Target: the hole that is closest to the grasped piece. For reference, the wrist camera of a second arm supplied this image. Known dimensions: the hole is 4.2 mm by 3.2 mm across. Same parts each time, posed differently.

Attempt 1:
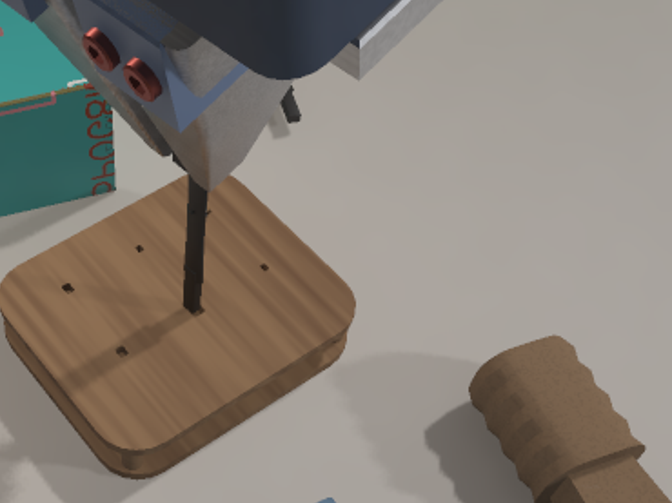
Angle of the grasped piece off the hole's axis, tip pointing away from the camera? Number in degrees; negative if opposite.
-1

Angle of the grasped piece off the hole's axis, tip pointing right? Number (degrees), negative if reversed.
0
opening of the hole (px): (194, 308)
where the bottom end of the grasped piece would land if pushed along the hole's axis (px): (191, 310)

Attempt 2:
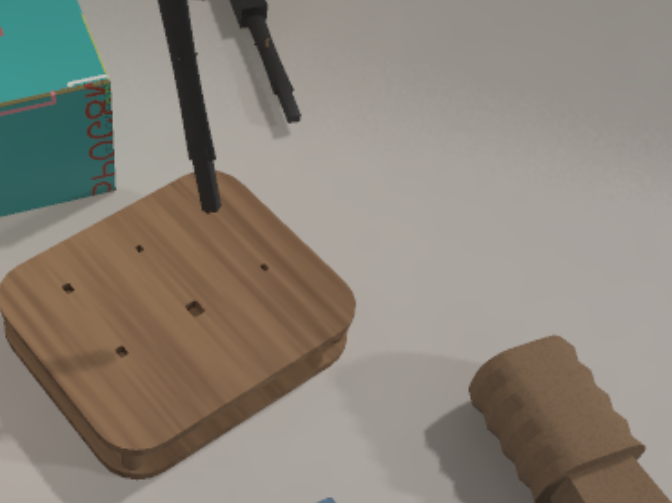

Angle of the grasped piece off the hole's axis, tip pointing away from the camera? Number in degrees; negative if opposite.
-17

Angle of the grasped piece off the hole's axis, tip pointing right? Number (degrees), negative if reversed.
13
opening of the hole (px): (194, 308)
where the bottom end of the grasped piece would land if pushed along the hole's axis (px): (205, 298)

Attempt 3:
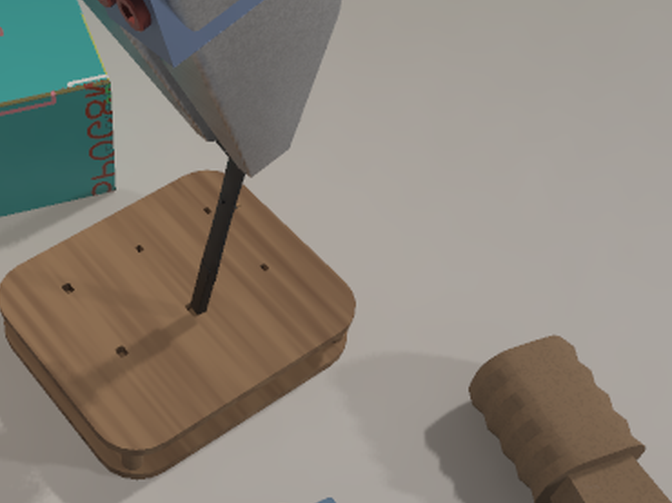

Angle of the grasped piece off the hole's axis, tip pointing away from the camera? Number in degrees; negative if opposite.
-6

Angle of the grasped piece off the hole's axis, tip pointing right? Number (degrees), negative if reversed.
-8
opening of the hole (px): (194, 308)
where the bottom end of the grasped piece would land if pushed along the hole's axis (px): (197, 315)

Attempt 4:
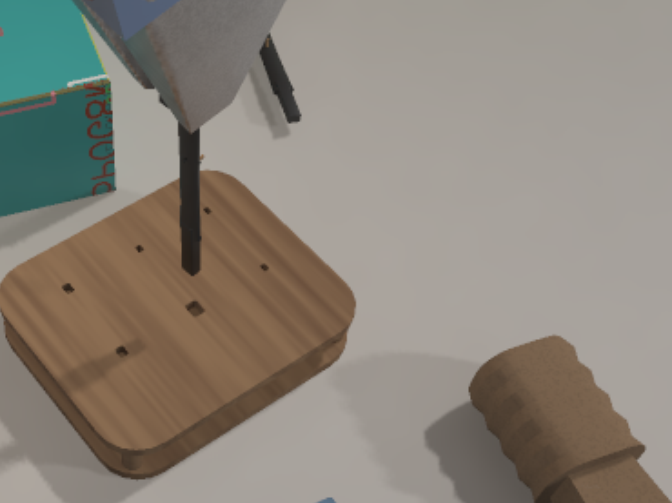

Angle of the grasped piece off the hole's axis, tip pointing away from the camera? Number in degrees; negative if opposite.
-1

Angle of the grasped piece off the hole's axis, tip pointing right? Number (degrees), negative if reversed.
3
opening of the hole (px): (194, 308)
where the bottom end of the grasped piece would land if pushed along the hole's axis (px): (188, 314)

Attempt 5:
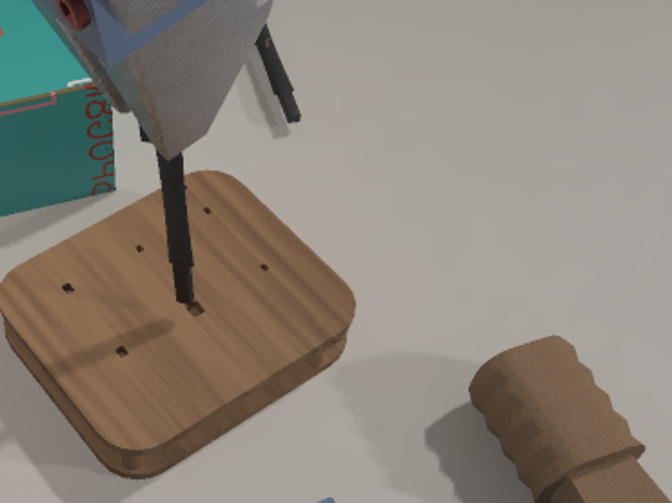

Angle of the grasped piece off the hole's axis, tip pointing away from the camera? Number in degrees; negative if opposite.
-7

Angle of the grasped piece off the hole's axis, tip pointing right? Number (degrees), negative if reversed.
6
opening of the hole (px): (194, 308)
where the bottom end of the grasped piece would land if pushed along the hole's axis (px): (184, 314)
